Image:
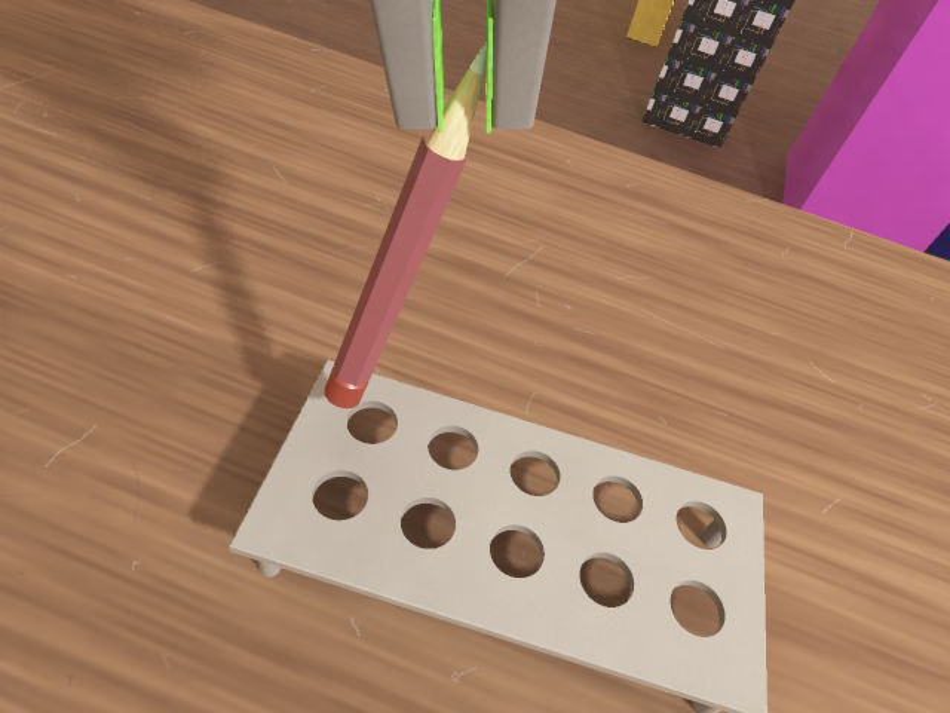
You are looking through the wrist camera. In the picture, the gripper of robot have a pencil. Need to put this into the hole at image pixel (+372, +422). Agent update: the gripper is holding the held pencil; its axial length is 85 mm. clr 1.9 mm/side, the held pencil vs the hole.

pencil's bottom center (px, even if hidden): [341, 397]
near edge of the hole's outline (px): [371, 443]
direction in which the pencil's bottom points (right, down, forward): [-0.39, 0.70, 0.59]
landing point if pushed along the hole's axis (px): [340, 422]

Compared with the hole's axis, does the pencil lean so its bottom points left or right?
left

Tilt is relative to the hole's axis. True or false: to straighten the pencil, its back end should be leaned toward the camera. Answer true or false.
true
